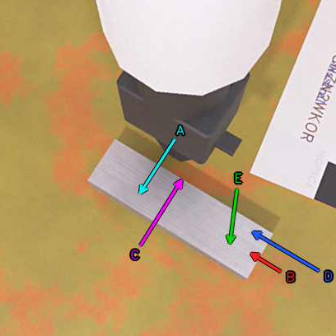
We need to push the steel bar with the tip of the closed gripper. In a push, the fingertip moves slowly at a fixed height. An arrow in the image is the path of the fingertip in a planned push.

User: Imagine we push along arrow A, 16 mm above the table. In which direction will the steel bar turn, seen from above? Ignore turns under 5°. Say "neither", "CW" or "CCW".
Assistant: CCW
